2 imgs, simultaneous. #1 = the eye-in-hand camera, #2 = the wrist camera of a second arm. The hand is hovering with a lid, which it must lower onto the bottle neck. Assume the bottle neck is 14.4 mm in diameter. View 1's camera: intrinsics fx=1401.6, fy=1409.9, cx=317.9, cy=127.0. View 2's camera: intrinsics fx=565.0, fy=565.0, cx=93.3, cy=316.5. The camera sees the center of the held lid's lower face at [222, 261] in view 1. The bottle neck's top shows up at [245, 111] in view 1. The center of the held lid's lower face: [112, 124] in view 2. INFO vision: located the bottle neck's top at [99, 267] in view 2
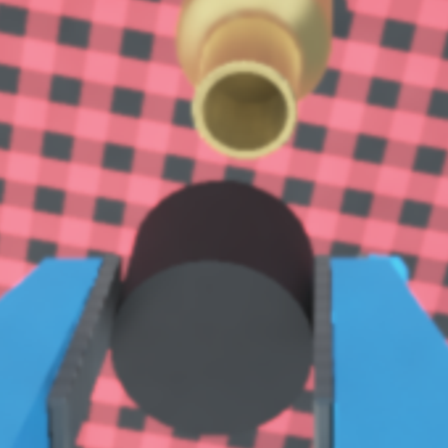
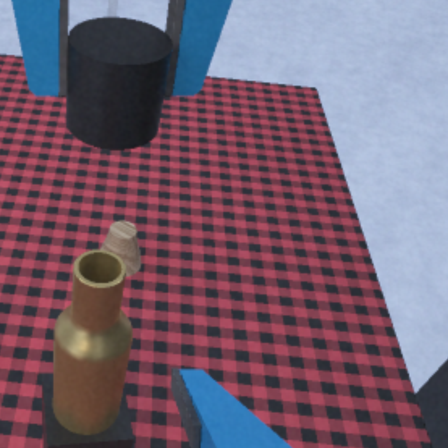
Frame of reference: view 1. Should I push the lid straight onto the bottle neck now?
Yes. It's lined up and straight, so slide it straight on.
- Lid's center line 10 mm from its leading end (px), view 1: [217, 309]
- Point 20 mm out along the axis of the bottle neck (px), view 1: [237, 176]
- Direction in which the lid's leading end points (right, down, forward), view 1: [0.00, -0.40, 0.92]
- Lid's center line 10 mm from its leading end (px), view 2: [116, 78]
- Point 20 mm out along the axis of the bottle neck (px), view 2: [105, 208]
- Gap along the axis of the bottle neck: 42 mm
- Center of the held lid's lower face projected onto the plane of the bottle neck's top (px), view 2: [98, 266]
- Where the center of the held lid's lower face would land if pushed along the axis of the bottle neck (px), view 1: [242, 108]
